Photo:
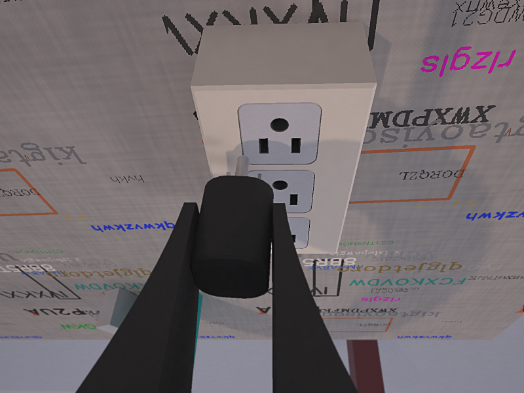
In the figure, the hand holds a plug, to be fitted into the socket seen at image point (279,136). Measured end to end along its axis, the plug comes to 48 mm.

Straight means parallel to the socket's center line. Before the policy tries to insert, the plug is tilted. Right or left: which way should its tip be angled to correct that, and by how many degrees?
Left, 1.8 degrees

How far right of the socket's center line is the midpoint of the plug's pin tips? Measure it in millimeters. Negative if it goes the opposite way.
-13.4

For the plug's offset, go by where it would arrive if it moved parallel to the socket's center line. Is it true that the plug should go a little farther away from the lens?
No

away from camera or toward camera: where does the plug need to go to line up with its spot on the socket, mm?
toward camera, 12.1 mm

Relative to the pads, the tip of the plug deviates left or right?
Right

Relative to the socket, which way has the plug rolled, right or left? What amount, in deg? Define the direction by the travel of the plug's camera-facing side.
2.5° right

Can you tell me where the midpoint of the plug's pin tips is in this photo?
(243, 168)

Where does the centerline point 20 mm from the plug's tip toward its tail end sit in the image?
(239, 209)

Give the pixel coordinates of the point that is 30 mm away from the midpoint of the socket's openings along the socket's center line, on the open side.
(279, 199)

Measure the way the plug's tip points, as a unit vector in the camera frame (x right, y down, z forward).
[0.06, -0.79, 0.61]

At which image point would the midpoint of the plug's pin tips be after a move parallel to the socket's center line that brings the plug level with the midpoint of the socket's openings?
(244, 156)
